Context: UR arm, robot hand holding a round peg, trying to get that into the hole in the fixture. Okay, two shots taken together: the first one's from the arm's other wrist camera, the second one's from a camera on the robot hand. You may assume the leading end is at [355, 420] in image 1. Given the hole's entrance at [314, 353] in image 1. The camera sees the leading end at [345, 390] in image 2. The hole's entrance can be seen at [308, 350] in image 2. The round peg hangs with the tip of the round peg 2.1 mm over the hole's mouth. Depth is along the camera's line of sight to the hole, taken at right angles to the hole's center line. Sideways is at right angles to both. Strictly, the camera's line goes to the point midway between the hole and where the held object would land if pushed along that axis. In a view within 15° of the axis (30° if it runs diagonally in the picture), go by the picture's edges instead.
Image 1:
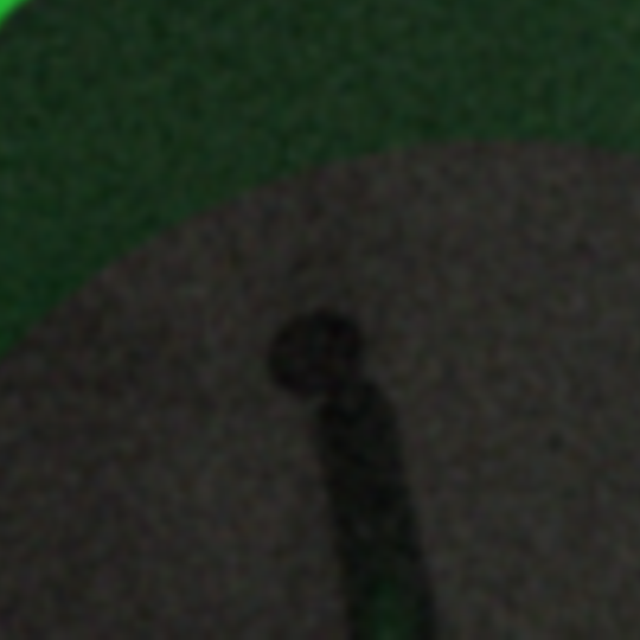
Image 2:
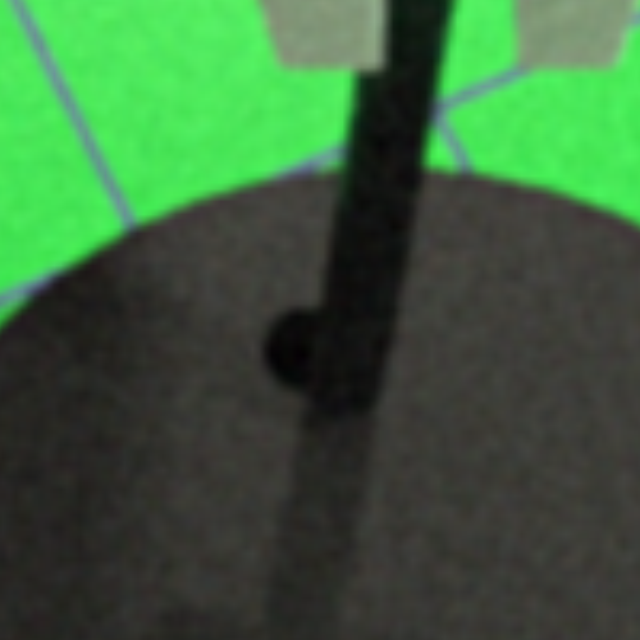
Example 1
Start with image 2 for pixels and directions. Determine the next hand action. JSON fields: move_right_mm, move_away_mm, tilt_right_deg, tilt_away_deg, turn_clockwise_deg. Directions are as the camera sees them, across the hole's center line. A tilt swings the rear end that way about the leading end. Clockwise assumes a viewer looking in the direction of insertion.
{"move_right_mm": -3.2, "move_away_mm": 2.2, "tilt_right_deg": 7, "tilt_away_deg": -14, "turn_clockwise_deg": 0}
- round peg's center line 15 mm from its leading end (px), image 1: [378, 546]
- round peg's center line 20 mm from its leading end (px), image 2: [375, 210]
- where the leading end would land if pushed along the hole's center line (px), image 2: [341, 399]
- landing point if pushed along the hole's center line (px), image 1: [351, 396]
